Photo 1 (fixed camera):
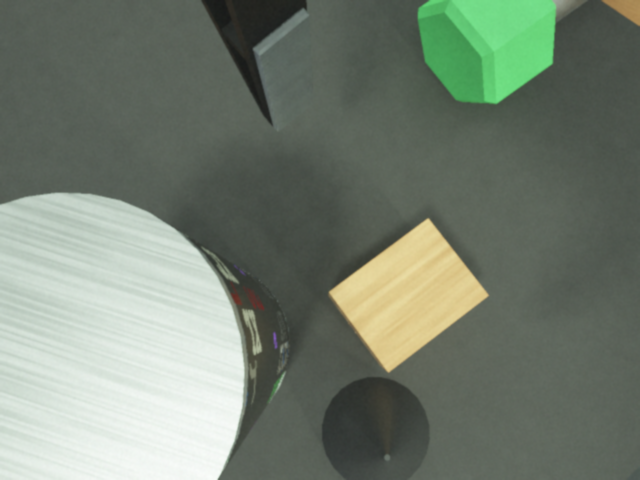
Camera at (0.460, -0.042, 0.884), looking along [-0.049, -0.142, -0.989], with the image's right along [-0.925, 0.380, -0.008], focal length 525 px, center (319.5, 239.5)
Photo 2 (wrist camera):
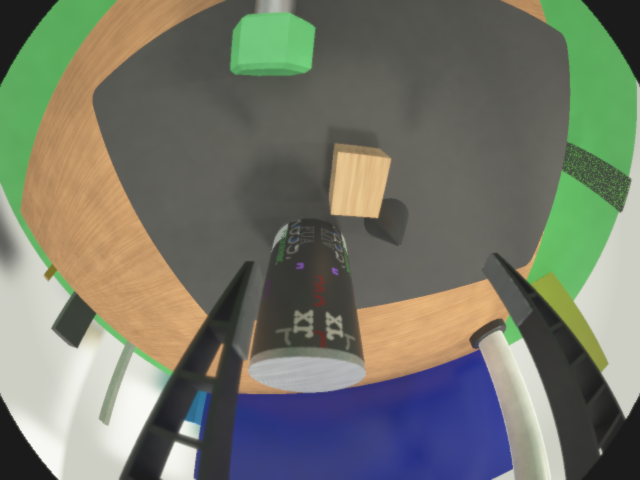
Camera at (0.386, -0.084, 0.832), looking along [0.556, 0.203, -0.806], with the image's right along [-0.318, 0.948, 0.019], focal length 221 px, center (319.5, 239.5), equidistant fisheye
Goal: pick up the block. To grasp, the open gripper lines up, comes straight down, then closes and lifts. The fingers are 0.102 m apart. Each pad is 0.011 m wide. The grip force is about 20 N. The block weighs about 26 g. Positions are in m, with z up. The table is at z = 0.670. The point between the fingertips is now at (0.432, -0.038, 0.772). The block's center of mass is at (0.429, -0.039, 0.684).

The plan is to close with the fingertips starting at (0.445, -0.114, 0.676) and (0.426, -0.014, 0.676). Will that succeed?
Yes
